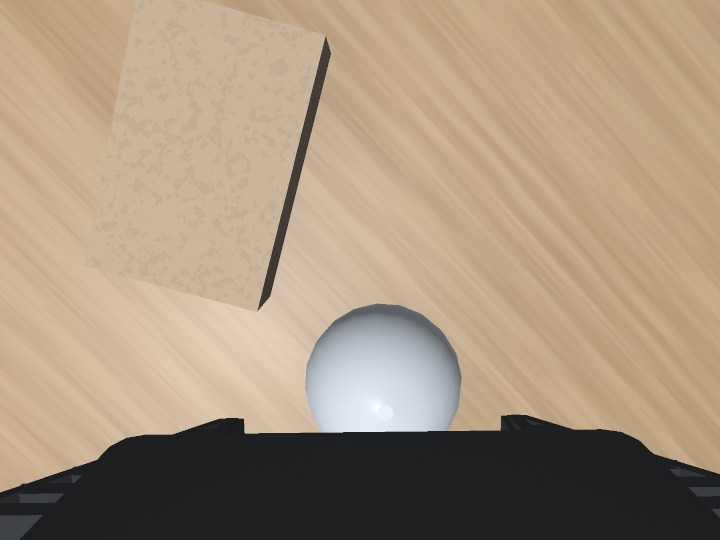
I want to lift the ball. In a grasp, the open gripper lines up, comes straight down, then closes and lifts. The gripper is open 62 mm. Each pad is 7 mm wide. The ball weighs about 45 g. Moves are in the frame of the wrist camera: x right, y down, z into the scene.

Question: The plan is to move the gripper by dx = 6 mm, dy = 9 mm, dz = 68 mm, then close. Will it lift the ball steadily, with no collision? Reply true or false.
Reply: true

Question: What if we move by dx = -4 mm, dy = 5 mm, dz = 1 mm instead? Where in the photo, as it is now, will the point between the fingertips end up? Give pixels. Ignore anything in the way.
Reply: (354, 450)

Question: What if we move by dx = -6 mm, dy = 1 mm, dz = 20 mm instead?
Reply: (348, 413)
